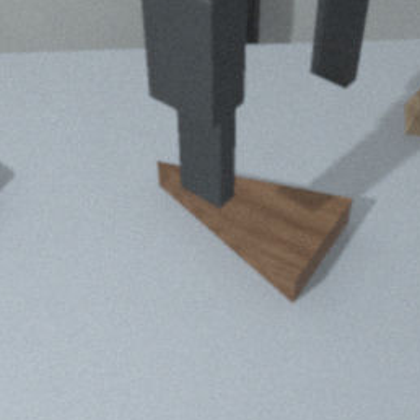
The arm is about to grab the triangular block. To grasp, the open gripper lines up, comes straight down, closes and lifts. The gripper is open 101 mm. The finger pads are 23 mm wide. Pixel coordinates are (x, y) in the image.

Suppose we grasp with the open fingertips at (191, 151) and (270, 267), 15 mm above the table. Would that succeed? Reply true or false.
false
